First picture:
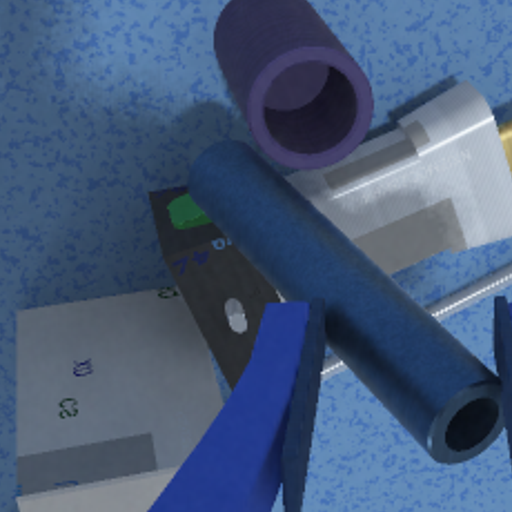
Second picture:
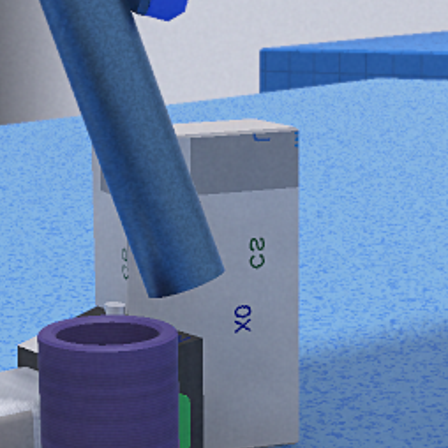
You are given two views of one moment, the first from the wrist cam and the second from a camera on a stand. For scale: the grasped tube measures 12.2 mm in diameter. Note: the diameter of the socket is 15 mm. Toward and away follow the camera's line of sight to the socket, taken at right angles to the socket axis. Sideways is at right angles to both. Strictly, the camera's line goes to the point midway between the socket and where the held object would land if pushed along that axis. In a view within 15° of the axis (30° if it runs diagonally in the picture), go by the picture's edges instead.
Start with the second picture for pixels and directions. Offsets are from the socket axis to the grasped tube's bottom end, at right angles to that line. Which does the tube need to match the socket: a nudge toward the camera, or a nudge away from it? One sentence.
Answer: It needs a nudge toward the camera.
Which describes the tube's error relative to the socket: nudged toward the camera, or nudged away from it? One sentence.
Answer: It's nudged away from the camera.
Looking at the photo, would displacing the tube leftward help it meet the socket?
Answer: Yes
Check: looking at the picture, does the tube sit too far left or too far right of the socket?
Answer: Too far right
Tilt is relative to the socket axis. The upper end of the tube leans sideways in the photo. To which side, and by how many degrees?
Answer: Left, 19°
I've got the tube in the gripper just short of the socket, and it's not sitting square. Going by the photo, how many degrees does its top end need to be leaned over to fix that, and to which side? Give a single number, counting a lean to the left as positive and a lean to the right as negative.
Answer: -19°
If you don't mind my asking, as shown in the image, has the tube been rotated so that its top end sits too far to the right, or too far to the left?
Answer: Its top end sits 19° too far to the left.
